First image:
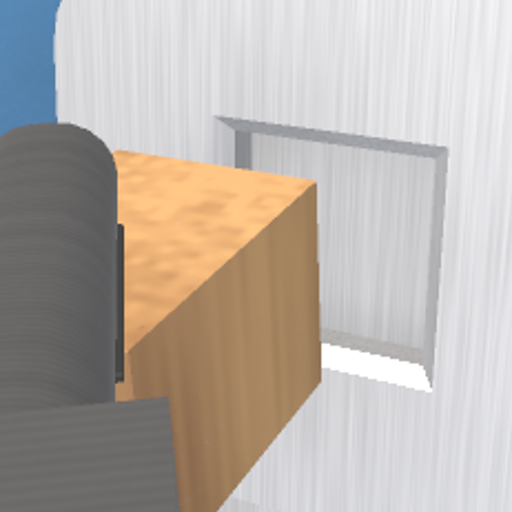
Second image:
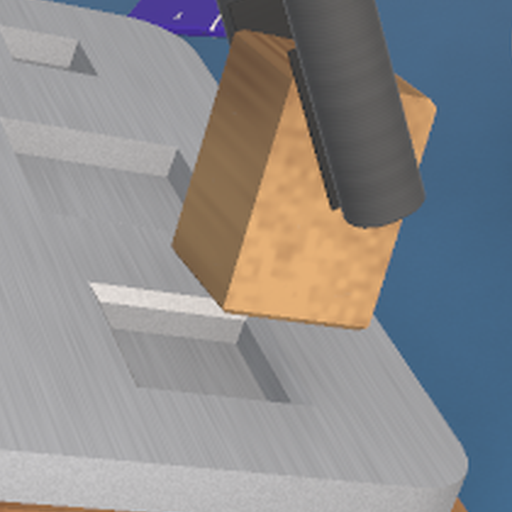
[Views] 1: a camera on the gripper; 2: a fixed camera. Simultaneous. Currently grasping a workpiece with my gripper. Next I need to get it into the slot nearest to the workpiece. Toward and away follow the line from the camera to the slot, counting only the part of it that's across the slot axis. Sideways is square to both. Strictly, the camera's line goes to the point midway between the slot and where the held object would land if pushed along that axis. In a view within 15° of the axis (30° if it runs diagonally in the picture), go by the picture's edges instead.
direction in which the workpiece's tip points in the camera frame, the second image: [-0.29, 0.95, 0.11]
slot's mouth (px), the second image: x=200, y=343
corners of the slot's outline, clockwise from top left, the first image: x=226, y=133, x=429, y=162, x=416, y=372, x=225, y=329
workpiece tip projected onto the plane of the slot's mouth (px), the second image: x=243, y=351

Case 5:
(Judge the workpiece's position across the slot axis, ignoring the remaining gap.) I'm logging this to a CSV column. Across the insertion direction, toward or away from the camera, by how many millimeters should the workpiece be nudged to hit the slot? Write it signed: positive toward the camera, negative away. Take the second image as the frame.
2.4

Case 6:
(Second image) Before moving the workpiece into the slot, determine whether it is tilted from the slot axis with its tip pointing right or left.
right

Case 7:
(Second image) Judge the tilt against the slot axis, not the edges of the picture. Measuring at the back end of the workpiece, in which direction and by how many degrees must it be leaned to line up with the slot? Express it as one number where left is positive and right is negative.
-4°
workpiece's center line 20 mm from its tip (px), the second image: x=304, y=168

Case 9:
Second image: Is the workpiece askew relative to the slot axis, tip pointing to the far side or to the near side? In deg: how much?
near side, 7°

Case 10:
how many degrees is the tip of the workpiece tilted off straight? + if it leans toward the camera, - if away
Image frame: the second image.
+7°
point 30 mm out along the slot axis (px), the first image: x=188, y=347
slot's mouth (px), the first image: x=320, y=251
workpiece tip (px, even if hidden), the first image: x=224, y=261
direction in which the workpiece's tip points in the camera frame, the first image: [0.46, -0.40, 0.79]

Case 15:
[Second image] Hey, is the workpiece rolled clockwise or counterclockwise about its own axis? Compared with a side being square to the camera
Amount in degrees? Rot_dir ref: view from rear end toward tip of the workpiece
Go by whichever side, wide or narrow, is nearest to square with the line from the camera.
counterclockwise, 27°
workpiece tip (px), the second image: x=266, y=292
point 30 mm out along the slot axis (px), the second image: x=265, y=168
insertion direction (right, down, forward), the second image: [-0.35, 0.91, 0.23]
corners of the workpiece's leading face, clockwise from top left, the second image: x=177, y=255, x=303, y=273, x=358, y=330, x=224, y=313
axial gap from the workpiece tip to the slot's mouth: 10.5 mm
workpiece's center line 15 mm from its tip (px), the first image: x=152, y=325
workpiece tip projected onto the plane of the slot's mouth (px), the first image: x=266, y=234
